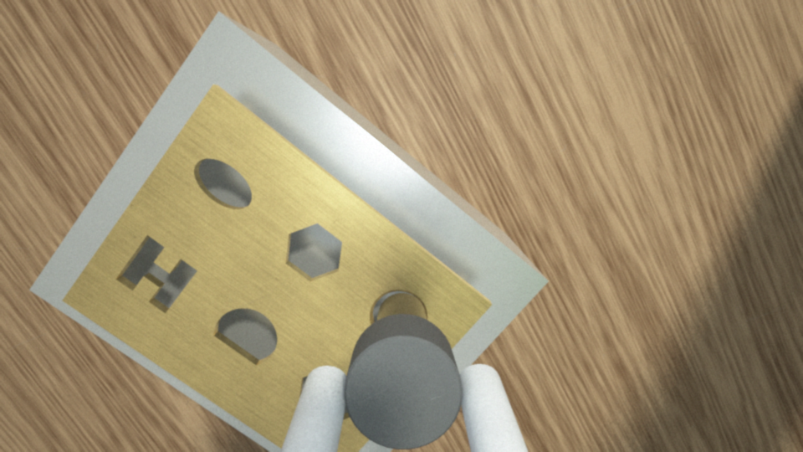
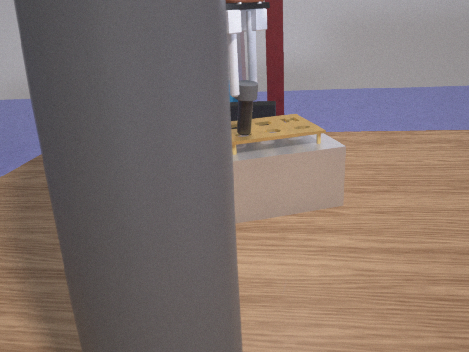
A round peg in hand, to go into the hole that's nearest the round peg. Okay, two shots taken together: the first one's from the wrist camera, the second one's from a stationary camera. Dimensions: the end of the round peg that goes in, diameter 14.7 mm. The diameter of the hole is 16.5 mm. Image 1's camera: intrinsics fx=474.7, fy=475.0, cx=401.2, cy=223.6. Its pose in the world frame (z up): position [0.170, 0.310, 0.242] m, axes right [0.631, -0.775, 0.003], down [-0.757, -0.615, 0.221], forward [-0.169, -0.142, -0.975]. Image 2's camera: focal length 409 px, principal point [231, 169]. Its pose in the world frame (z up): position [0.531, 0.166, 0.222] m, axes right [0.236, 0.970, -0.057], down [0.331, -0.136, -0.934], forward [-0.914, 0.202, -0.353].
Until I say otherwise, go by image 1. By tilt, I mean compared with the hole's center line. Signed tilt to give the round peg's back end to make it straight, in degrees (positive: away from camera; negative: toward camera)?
+7°
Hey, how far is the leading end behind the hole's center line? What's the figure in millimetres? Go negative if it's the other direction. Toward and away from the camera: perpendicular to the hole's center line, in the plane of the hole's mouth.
-1
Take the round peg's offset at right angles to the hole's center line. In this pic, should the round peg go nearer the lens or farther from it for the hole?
Farther
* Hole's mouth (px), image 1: [398, 317]
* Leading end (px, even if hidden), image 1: [401, 314]
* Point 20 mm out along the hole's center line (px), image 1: [398, 347]
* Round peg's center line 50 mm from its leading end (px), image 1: [403, 383]
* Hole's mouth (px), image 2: [243, 134]
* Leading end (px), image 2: [243, 134]
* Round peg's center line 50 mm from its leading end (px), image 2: [246, 87]
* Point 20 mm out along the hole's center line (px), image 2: [242, 116]
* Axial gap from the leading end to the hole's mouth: 1 mm
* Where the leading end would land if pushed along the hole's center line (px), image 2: [243, 134]
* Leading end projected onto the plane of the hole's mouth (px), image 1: [401, 313]
